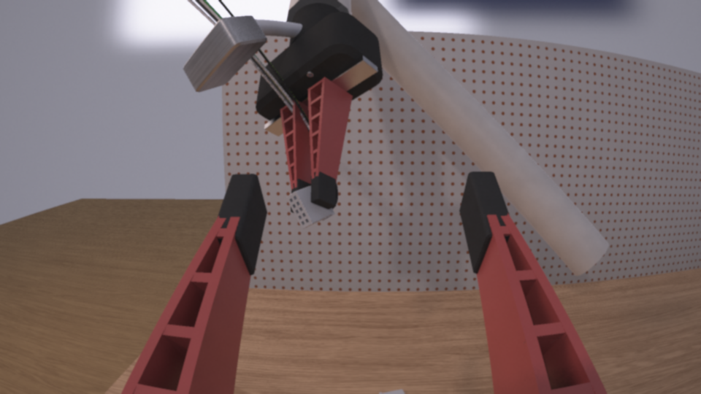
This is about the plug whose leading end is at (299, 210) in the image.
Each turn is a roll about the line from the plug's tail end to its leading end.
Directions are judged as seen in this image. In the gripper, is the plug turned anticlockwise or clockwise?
anticlockwise
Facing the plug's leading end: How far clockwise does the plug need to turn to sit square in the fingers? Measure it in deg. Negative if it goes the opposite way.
+4.9
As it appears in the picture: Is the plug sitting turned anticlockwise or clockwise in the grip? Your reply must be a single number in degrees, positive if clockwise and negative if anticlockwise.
-4.9
